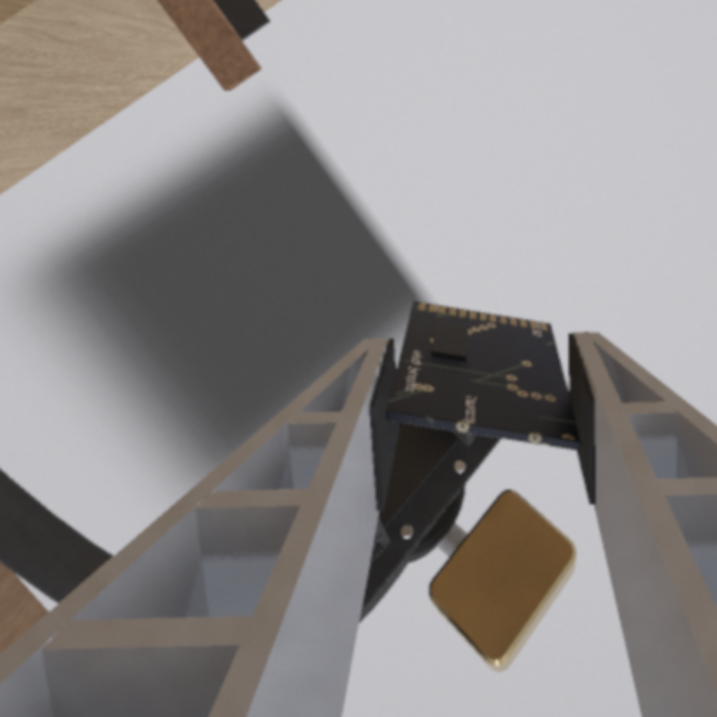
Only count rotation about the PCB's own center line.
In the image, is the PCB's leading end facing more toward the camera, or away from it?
Away

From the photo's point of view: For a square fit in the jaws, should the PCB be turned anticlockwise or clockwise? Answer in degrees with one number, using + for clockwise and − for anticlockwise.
-12

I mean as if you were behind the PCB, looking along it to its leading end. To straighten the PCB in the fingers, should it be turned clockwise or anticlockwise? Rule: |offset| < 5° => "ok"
Anticlockwise

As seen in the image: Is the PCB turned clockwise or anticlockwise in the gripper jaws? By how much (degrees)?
12° clockwise
